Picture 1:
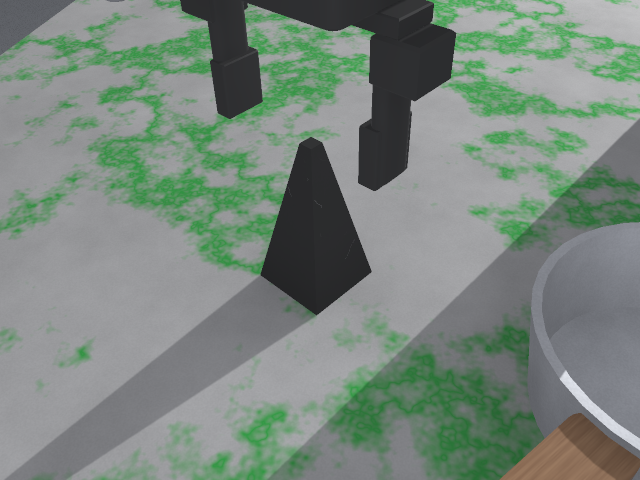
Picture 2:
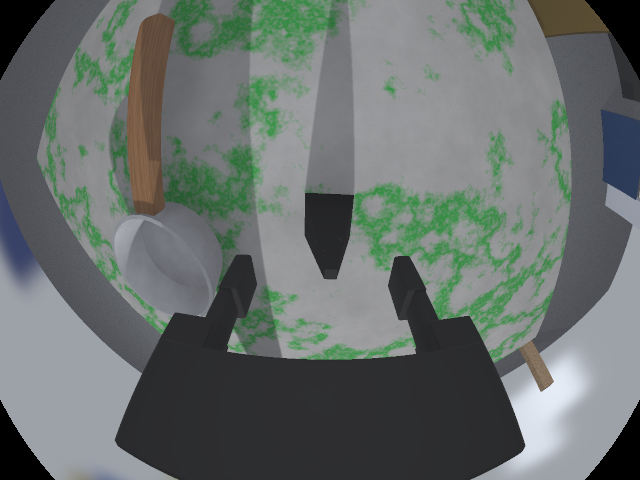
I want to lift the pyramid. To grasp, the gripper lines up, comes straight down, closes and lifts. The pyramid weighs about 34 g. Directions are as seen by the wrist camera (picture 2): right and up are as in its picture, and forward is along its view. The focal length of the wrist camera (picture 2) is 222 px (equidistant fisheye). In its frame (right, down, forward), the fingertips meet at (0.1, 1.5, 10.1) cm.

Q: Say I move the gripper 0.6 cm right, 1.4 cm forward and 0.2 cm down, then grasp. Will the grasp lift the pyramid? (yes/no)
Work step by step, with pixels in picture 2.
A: Open fingertips: (272, 270) and (392, 270)
Their height above the table: 6.6 cm
Way in: clear.
The fingers overlap it by 0.5 cm from their tips.
Width at the pads: 0.7 cm
Once gripped, the pads press on it about 10° from head-on.
Weight: about 34 g
Center of mass: (328, 228), 0.0 cm horizontally from the middle of where it's gripped
The pads can hold that.
Answer: yes

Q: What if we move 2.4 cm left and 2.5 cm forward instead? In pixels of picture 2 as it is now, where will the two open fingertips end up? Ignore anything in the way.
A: (228, 263) and (335, 266)

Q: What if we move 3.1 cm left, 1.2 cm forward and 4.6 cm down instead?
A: (215, 340) and (323, 350)

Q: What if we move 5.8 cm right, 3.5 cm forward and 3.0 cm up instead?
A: (364, 214) and (452, 218)

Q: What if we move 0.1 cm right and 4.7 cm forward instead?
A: (276, 261) and (371, 262)
